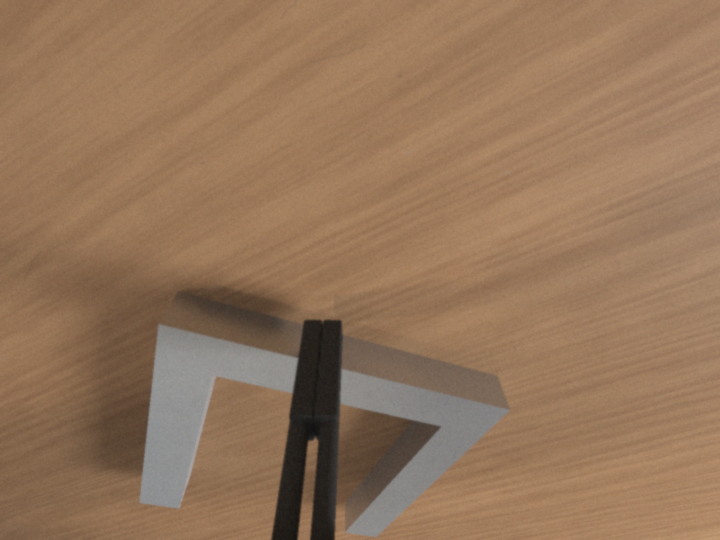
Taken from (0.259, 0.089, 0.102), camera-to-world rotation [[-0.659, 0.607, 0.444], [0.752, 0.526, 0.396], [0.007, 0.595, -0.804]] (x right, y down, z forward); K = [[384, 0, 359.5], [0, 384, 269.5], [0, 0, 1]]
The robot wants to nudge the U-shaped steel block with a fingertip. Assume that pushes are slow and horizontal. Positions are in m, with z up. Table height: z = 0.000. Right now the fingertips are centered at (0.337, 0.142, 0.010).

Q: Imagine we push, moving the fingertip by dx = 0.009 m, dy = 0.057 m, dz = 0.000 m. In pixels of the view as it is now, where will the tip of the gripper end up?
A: (419, 408)

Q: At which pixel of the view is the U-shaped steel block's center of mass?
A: (311, 428)

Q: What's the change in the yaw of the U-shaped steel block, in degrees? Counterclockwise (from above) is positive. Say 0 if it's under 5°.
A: -13
